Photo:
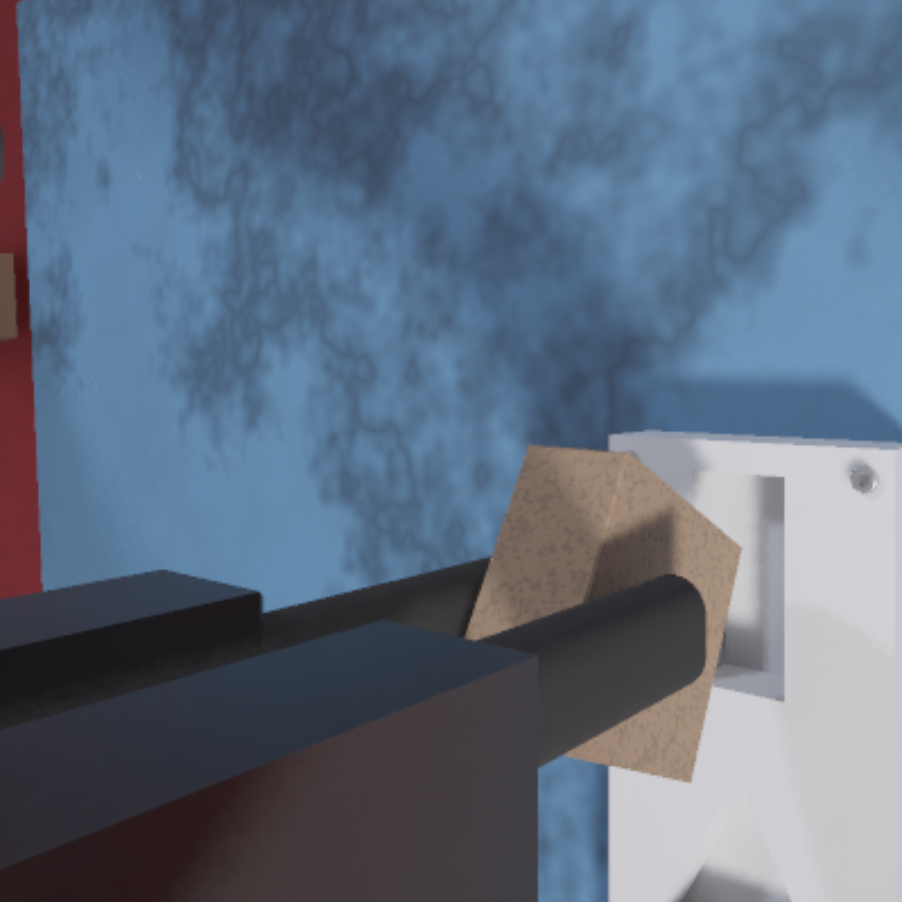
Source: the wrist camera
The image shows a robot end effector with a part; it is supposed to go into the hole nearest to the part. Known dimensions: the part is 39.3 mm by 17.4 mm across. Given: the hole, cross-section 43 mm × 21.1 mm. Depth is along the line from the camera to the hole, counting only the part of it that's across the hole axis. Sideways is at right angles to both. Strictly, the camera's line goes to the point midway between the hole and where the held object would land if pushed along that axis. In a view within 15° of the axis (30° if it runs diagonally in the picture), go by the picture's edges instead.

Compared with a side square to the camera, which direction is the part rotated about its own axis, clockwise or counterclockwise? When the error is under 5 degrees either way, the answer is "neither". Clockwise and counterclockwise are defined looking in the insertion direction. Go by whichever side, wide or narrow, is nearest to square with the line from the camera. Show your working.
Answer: Across its leading end, its midline runs from (645, 771) to (700, 543)
Square to the camera, that would run from (623, 762) to (721, 548)
So it's rolled about 13° counterclockwise
=> Counterclockwise
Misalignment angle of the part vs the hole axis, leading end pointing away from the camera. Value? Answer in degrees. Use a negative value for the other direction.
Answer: 19
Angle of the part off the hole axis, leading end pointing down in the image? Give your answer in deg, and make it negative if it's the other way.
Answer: 21
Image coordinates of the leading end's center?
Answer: (674, 651)
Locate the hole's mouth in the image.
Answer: (737, 582)
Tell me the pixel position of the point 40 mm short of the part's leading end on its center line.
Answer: (555, 592)
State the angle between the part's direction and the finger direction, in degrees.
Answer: 28 degrees
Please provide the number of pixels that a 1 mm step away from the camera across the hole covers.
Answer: 4.3
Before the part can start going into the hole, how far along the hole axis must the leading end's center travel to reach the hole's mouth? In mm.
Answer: 22.4 mm
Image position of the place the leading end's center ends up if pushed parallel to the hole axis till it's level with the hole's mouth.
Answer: (739, 620)
